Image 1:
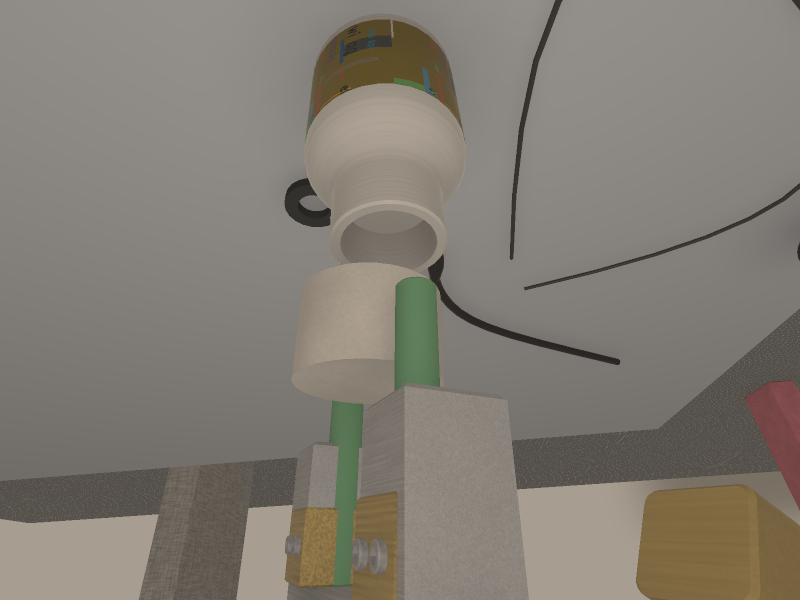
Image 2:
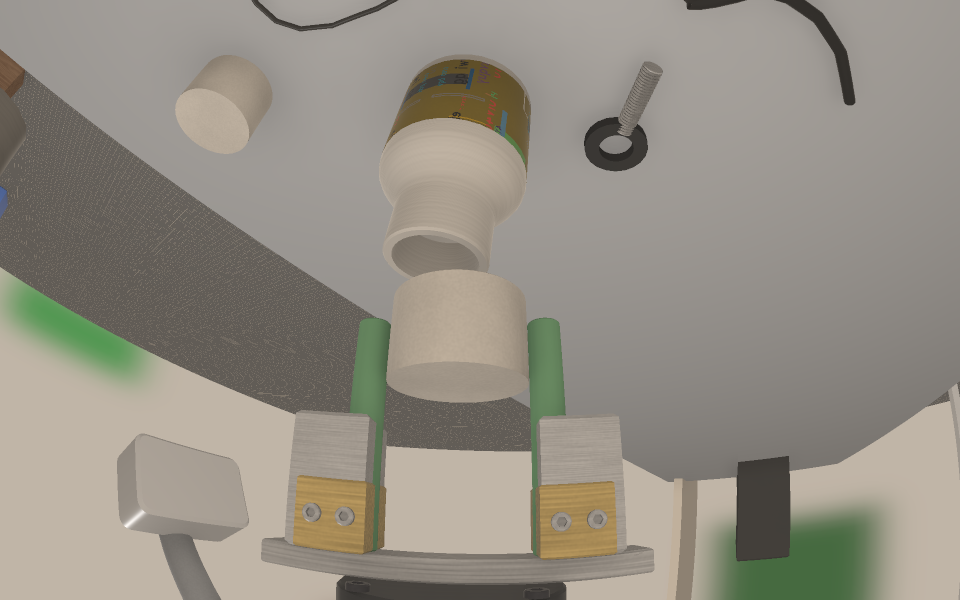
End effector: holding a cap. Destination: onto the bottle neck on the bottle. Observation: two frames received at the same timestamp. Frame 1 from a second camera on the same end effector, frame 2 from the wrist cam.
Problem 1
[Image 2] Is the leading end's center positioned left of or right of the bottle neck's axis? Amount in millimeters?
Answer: right, 9.2 mm
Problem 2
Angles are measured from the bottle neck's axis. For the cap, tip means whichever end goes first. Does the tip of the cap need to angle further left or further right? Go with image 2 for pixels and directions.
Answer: Further right
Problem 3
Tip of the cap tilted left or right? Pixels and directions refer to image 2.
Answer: Left
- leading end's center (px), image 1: (371, 298)
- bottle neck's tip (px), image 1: (388, 245)
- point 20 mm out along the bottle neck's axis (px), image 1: (391, 306)
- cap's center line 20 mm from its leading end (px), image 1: (369, 368)
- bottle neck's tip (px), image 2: (434, 261)
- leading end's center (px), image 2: (459, 303)
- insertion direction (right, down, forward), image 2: [0.11, -0.88, 0.46]
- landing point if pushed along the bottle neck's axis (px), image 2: (465, 267)
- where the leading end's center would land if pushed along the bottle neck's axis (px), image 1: (371, 263)
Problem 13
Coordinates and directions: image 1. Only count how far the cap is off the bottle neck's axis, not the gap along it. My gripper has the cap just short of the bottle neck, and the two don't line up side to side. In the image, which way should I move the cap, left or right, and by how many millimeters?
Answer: Right, 5.0 mm
